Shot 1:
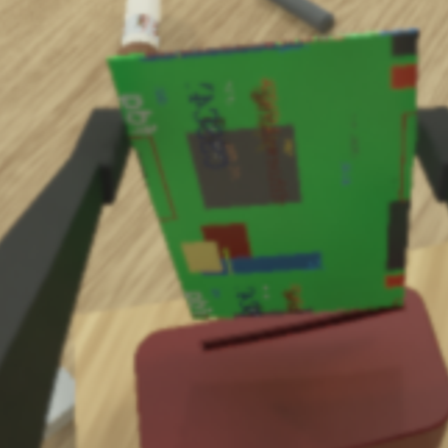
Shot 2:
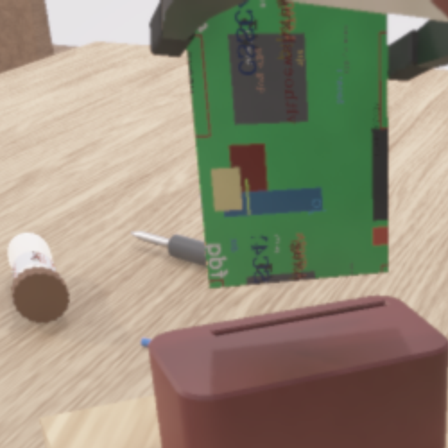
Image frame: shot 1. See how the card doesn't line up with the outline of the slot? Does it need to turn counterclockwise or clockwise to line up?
counterclockwise
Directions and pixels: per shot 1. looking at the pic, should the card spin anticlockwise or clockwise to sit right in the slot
anticlockwise
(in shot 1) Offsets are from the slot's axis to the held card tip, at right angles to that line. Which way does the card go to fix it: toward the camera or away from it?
Away from the camera, 2.0 mm.
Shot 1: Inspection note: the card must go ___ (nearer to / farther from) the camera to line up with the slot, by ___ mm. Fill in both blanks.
Farther from, 2.0 mm
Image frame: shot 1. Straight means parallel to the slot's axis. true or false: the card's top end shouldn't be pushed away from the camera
true
